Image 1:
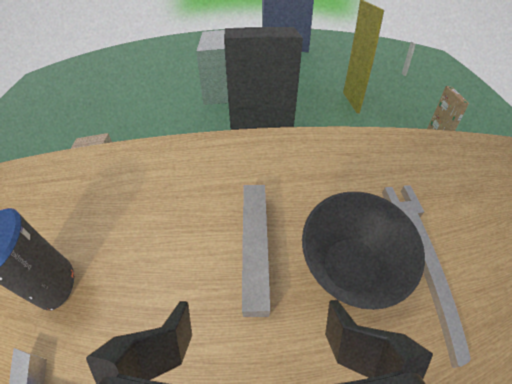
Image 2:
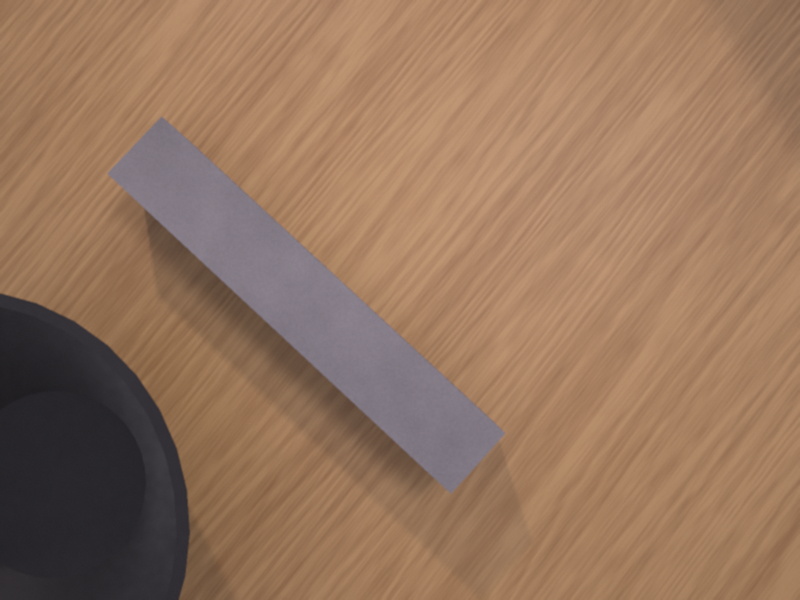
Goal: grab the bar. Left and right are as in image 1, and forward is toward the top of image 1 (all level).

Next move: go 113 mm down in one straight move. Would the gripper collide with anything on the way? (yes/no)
no
